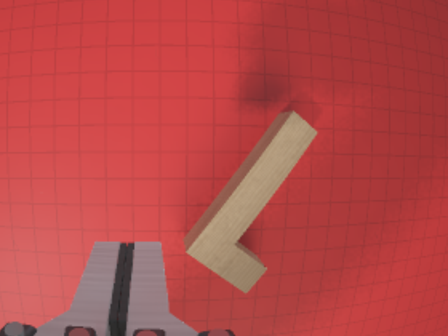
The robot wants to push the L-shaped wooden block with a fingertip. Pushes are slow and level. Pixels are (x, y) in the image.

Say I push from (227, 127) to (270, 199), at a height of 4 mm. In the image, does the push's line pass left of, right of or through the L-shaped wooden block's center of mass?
Right of it

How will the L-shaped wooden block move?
It slides, and turns clockwise by about 45° (seen from above).
